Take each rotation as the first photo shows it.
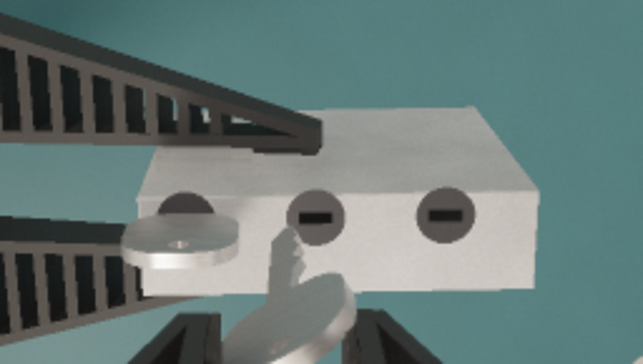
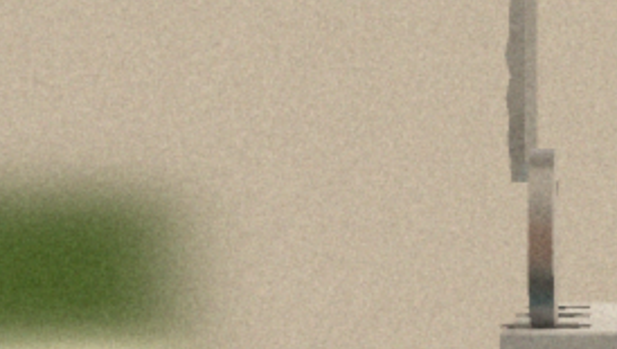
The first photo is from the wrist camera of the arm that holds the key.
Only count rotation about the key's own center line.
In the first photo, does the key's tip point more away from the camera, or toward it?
Away

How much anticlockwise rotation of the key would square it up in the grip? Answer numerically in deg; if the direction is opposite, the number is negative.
-31
